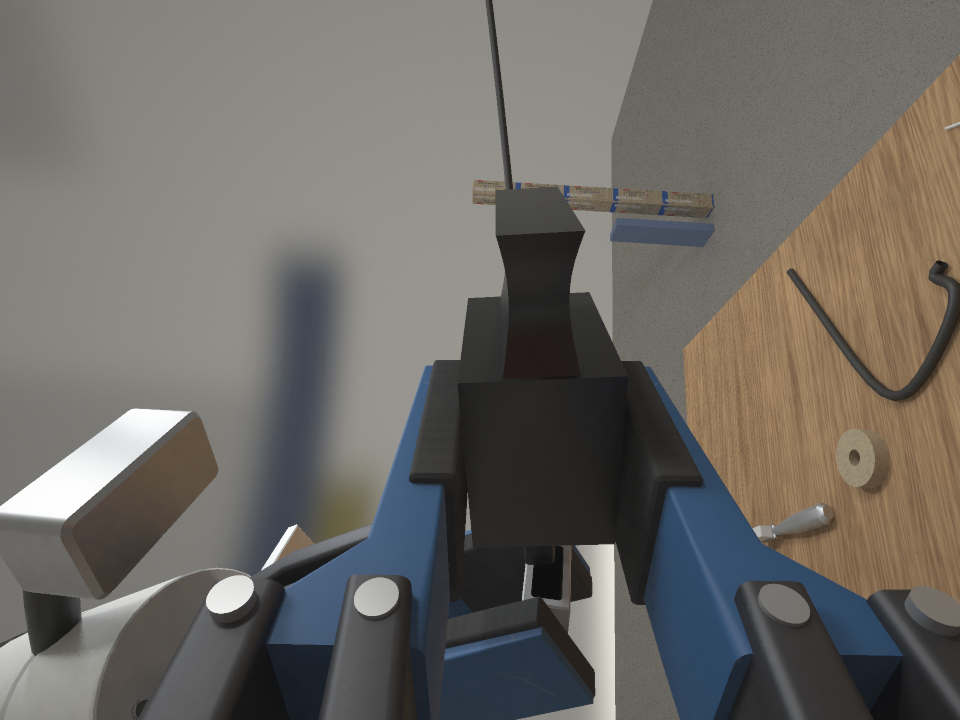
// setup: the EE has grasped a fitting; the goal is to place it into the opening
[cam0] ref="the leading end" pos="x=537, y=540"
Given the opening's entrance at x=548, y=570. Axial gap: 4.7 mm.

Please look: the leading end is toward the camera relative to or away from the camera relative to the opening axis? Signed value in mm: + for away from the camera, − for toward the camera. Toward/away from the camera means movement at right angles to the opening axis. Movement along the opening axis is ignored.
4.0

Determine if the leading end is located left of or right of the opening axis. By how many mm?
2.9 mm left

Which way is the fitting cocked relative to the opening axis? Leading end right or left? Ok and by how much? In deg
3° right

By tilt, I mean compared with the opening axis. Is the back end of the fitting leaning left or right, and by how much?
Left, 3°

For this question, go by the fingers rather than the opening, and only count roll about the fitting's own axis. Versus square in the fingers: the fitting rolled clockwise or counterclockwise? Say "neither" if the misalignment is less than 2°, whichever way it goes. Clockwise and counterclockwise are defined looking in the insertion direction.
neither

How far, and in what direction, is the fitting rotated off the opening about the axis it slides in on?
8 degrees counterclockwise

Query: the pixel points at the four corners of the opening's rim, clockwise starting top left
x=535, y=543, x=563, y=546, x=562, y=600, x=530, y=596

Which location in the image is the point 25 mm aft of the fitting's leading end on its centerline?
x=536, y=453

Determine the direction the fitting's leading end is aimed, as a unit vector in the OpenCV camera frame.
[0.06, 0.89, 0.46]

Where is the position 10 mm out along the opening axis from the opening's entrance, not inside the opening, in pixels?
x=550, y=538

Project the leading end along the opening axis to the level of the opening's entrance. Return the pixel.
x=536, y=554

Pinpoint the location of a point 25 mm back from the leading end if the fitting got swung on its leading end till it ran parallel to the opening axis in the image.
x=542, y=454
